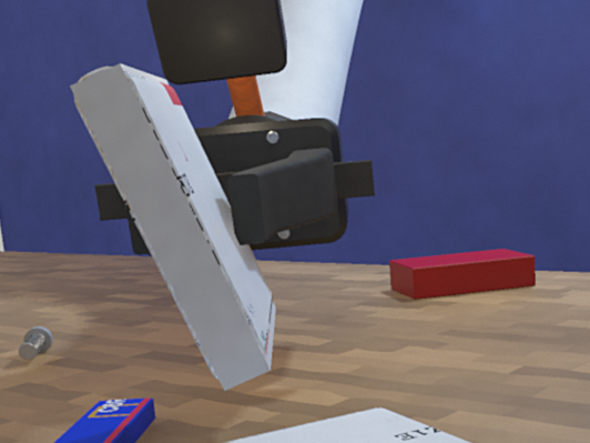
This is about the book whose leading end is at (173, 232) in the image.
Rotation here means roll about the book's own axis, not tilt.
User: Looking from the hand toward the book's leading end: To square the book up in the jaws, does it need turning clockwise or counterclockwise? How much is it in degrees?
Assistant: counterclockwise, 19 degrees
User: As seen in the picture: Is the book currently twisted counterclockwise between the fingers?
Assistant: yes
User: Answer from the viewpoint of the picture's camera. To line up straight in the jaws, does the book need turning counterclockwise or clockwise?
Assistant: clockwise
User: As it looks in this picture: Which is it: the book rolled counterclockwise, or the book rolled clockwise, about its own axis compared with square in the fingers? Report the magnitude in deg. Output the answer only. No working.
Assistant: counterclockwise, 19 degrees
